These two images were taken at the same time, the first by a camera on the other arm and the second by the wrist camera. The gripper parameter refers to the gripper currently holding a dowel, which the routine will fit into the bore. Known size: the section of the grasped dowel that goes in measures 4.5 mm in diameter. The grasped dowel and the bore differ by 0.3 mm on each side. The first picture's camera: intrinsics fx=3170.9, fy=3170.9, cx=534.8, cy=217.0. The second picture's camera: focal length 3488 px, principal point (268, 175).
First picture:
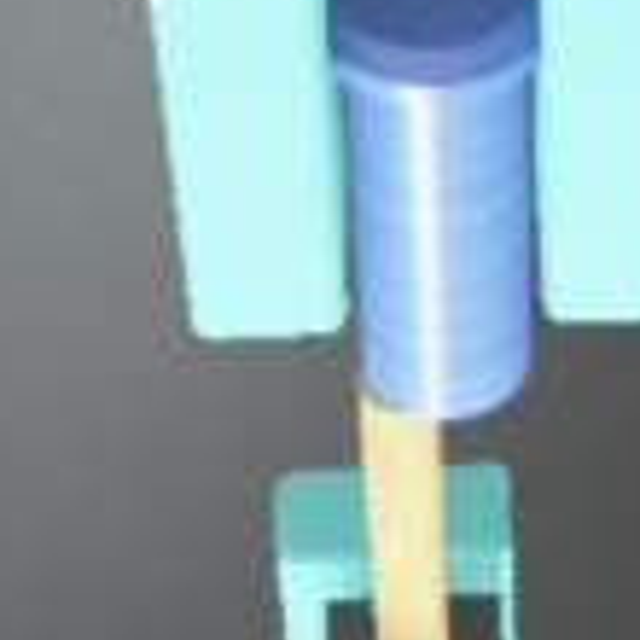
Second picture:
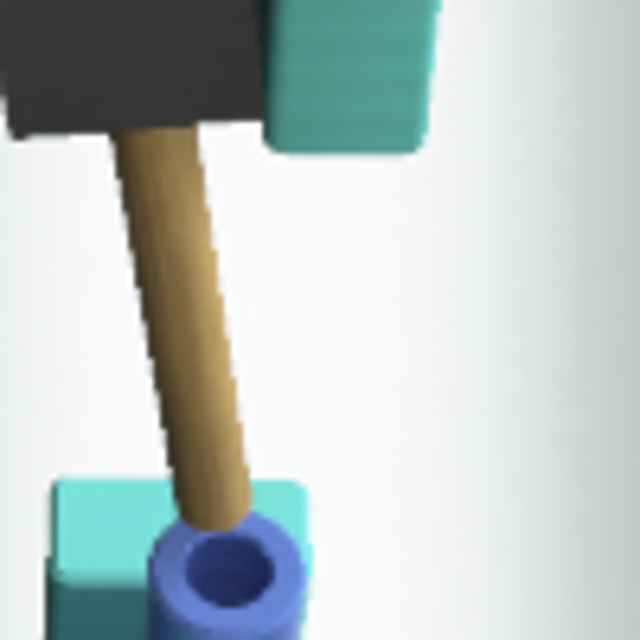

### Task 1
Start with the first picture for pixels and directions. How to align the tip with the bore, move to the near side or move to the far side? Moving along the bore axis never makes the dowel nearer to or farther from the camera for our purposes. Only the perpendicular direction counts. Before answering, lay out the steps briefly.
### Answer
The first picture: tip at (397, 378), bore at (447, 358)
The second picture: tip at (213, 500), bore at (227, 568)
Let g be the gap along the axis, d the offset away from the first picture's camera, and s the offset to the right in the first picture
s ≈ -2.9 mm
In the first picture it looks 1.0 mm out along the axis: 0.64 g - 0.77 d - 0.01 s = 1.0
In the second picture it looks -1.2 mm across the axis (right is positive): -0.99 d + 0.1 s = -1.2
Solving: g = 2.6 mm, d = 0.9 mm
Answer: near side
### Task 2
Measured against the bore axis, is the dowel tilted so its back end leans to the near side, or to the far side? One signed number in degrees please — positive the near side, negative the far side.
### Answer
-9
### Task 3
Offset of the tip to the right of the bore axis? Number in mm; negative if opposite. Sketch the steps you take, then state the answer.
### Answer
Tip at (397, 378), bore at (447, 358)
Gap along the axis ≈ 2.7 mm
Pushed straight in, it lands at (396, 348)
Its miss has a component of 50.8 px left
Scale that way ≈ 17.76 px/mm
Offset = 50.8 / 17.76 = 2.9 mm
Answer: -2.9
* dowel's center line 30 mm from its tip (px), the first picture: (411, 613)
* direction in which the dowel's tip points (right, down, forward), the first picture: [0.01, -0.55, -0.83]
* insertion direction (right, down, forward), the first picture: [-0.01, -0.67, -0.74]
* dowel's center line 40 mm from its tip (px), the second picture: (137, 32)
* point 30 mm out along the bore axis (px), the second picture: (263, 242)
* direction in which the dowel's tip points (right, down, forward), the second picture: [0.08, 0.64, 0.76]
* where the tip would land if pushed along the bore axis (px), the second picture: (211, 527)
